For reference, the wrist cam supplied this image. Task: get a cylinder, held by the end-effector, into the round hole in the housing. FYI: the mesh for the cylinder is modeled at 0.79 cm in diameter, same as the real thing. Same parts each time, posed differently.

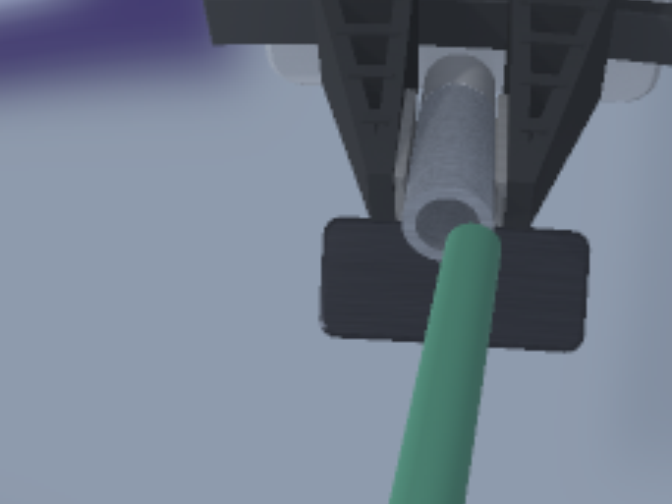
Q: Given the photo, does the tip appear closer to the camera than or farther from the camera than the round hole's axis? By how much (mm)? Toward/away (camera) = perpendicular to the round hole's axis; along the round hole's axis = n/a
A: 0 mm
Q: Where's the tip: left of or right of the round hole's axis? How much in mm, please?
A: right, 4 mm
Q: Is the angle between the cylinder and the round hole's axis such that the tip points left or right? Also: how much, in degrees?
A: right, 4.1°
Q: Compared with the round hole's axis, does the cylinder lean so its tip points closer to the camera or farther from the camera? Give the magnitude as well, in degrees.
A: 0.0°

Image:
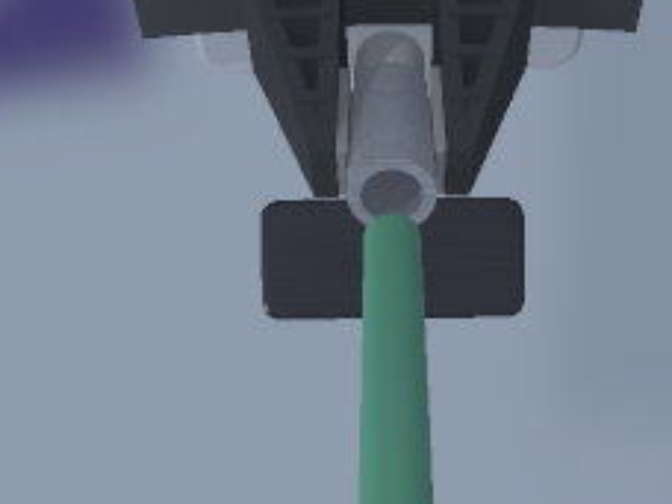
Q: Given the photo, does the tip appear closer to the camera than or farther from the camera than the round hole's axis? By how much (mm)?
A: 0 mm
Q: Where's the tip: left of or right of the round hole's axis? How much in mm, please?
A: 0 mm
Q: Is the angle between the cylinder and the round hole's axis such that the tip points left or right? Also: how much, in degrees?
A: 0.0°
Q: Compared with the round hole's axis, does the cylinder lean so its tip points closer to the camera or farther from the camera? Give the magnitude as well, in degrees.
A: 0.0°

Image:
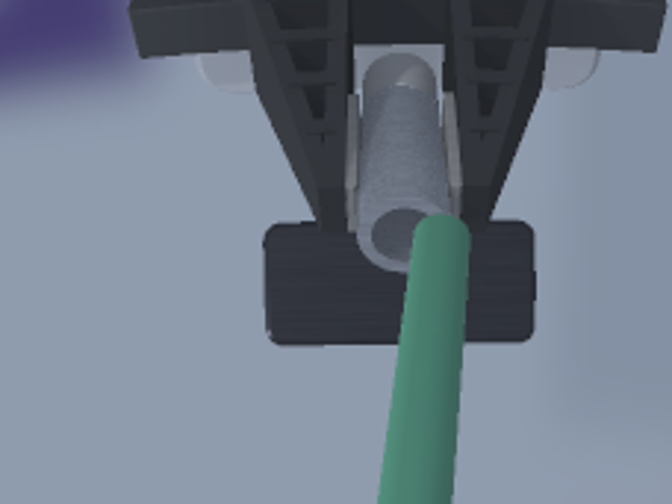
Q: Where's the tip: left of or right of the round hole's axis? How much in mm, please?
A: right, 5 mm
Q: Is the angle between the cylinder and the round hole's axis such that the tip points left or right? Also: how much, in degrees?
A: right, 6.2°

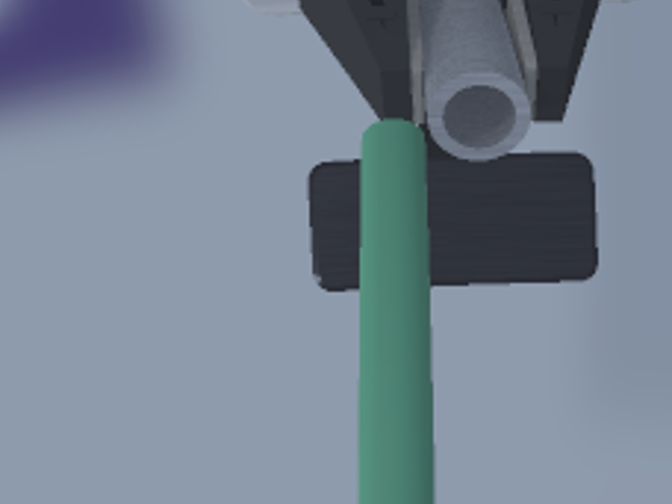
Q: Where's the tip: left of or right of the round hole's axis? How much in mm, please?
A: left, 11 mm
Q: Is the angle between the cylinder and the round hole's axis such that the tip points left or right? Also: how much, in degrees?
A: right, 2.2°
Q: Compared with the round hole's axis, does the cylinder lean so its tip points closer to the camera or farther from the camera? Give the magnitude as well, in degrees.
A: closer, 19.3°

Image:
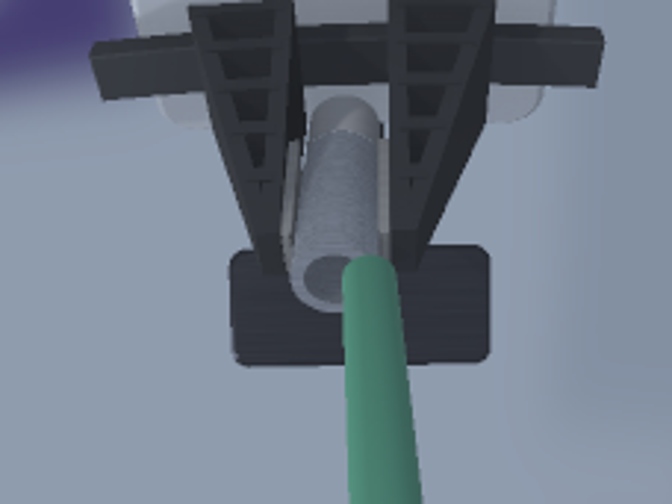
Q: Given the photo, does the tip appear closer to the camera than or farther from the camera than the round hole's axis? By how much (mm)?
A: closer, 3 mm
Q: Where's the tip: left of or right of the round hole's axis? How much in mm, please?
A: right, 5 mm
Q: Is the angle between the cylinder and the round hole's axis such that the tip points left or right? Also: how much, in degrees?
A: left, 2.5°
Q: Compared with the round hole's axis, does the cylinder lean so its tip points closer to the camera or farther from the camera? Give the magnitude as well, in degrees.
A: farther, 7.8°

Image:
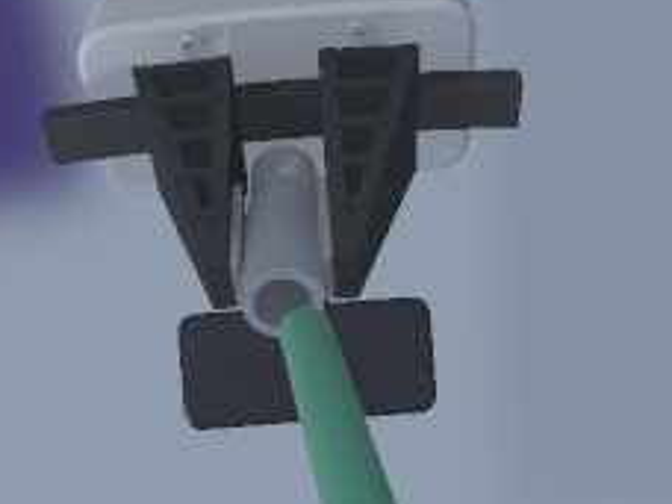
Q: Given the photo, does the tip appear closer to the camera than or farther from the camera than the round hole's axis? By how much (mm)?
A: closer, 1 mm
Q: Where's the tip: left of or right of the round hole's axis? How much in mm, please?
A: right, 3 mm
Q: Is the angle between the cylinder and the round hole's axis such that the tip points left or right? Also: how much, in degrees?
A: left, 6.4°
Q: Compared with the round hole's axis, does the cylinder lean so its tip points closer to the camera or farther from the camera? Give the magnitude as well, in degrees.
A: farther, 9.9°

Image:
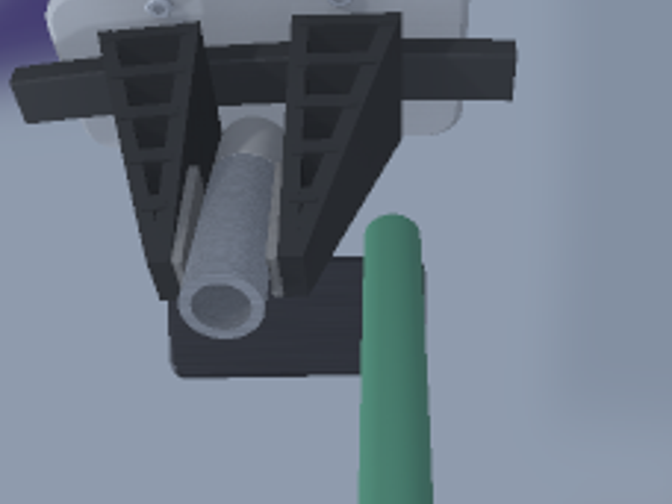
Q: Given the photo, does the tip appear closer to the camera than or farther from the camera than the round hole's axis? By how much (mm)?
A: closer, 17 mm
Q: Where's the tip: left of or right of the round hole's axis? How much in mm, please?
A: right, 24 mm
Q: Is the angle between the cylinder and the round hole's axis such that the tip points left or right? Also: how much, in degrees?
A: left, 0.1°
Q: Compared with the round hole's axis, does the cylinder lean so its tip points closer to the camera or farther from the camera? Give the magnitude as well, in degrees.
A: farther, 0.6°

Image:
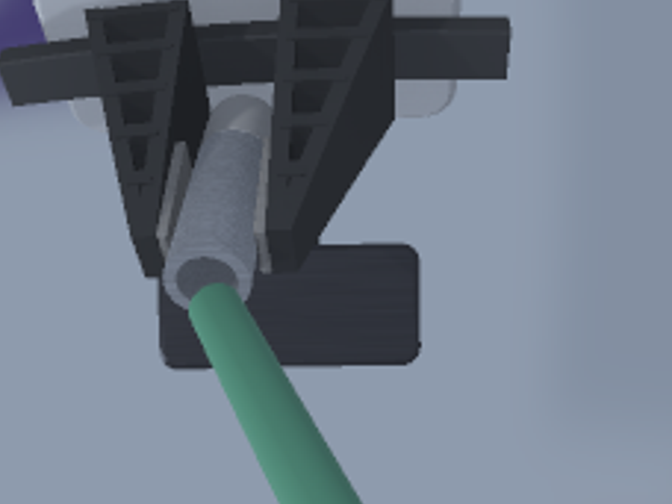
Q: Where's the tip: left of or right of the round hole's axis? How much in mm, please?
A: right, 2 mm
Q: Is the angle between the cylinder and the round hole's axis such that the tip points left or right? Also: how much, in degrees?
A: left, 19.5°
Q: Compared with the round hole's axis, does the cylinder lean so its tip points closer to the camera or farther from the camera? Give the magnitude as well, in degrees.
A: farther, 16.3°
